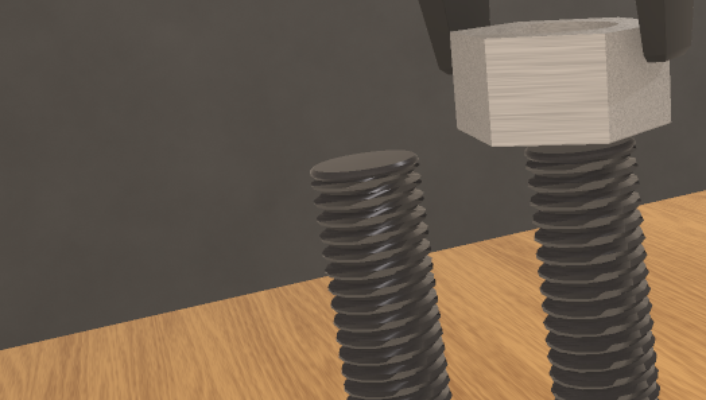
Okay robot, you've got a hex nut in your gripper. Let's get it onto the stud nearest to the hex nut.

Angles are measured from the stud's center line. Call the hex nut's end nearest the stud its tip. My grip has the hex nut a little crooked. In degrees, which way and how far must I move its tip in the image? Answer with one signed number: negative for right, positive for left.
-3.1°
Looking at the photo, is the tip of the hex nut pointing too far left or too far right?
It's pointing too far left.
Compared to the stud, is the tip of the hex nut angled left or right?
Left.
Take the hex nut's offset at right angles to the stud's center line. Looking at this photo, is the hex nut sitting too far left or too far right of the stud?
It's sitting too far left.
